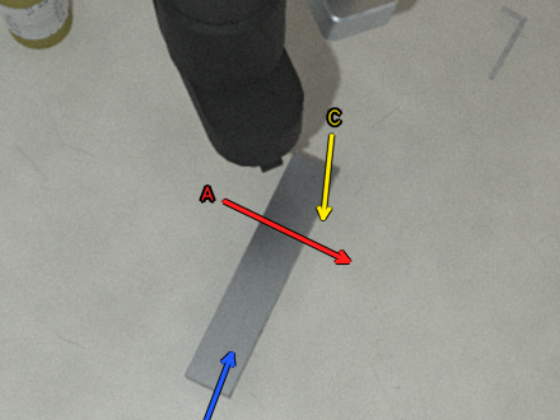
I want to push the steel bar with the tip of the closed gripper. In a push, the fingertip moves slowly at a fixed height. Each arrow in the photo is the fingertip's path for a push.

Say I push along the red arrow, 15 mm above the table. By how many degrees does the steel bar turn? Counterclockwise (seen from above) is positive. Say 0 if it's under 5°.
-43
